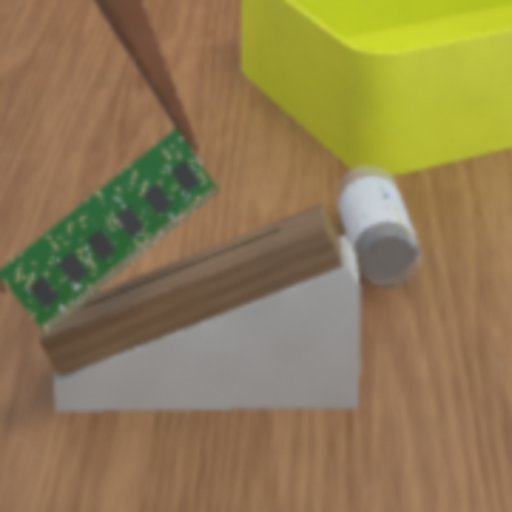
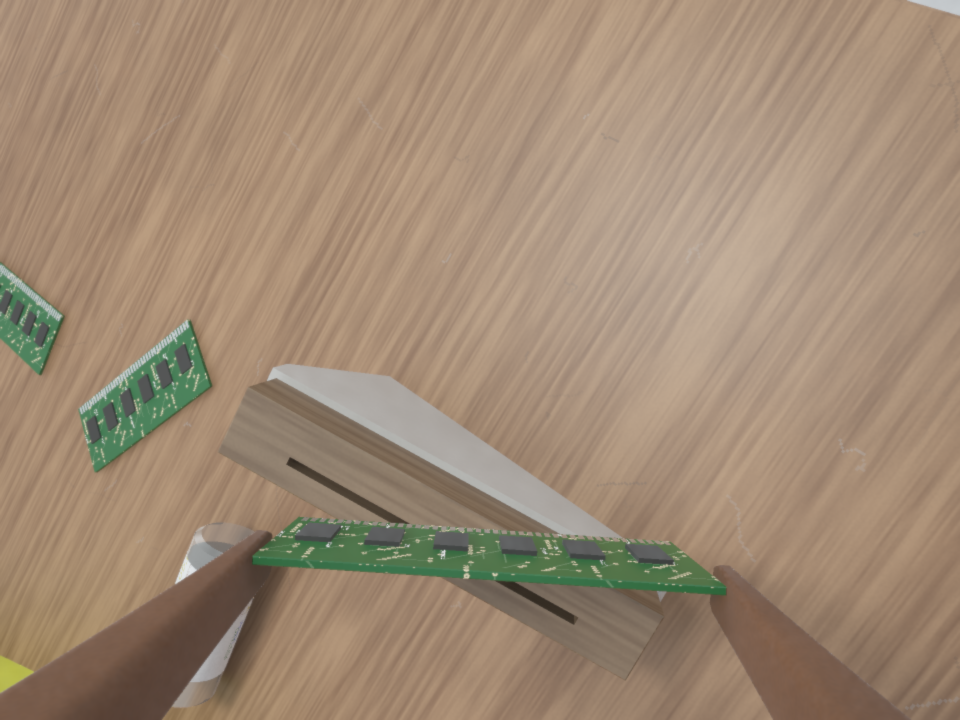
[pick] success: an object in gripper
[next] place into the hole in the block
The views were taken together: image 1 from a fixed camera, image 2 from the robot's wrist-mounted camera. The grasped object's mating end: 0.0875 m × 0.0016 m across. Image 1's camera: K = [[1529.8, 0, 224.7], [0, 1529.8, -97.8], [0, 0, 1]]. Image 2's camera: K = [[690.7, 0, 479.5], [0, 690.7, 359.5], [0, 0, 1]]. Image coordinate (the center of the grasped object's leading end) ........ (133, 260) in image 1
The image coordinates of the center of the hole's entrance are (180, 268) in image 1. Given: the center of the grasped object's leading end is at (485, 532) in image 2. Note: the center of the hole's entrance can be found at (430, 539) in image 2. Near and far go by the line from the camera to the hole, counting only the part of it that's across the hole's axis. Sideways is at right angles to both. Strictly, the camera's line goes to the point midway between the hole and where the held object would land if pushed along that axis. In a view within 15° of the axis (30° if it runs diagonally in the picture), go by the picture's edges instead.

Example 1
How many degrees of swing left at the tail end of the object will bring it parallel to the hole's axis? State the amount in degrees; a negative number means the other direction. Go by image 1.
-7
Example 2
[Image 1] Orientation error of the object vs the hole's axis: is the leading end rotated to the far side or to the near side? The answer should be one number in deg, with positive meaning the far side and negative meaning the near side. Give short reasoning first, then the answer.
If it were straight, the object would be seen about 64° from end-on
It's seen about 55° from end-on
Its tail end leans 64 - 55 = 9° to the near side, so its leading end points to the far side
Final answer: +9
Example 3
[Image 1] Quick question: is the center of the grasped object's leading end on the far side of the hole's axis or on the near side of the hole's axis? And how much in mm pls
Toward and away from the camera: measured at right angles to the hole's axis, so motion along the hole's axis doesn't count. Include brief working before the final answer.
Image 1: leading end at (133, 260), hole at (180, 268)
Image 2: leading end at (485, 532), hole at (430, 539)
Let g be the gap along the axis, d the offset away from image 1's camera, and s the offset to the right in image 1
s ≈ -15.2 mm
In image 1 it looks 11.7 mm out along the axis: 0.89 g + 0.46 d + 0.01 s = 11.7
In image 2 it looks -7.7 mm out along the axis: 0.4 g + 0.88 d + 0.27 s = -7.7
Solving: g = 20.2 mm, d = -13.3 mm
Final answer: 13.3 mm to the near side
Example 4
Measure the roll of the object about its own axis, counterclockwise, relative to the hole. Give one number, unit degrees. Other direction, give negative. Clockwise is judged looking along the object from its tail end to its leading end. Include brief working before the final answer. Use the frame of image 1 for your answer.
Across its leading end, its midline runs from (49, 329) to (215, 193)
Matched to the hole, that would run from (42, 303) to (226, 216)
So it's rolled about 24° counterclockwise
Final answer: +24
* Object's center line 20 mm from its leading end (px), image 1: (107, 226)
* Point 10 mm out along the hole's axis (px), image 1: (170, 248)
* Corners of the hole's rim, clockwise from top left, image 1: (86, 304), (276, 228), (276, 231), (86, 307)
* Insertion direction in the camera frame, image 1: [0.41, 0.87, 0.28]
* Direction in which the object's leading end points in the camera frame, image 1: [0.47, 0.77, 0.43]
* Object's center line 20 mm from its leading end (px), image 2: (488, 554)
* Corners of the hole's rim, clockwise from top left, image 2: (294, 459), (574, 615), (569, 622), (290, 466)
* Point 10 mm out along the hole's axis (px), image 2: (422, 554)
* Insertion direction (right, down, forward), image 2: [0.12, -0.10, 0.99]
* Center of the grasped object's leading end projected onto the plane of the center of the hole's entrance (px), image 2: (494, 505)
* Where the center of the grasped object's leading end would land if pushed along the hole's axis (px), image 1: (155, 300)
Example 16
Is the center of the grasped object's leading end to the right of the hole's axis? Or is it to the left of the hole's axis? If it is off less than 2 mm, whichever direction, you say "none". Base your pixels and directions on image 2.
Right
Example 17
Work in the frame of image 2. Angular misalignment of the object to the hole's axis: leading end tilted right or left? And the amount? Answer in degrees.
5° left
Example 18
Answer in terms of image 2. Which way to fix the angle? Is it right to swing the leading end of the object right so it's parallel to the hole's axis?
Yes
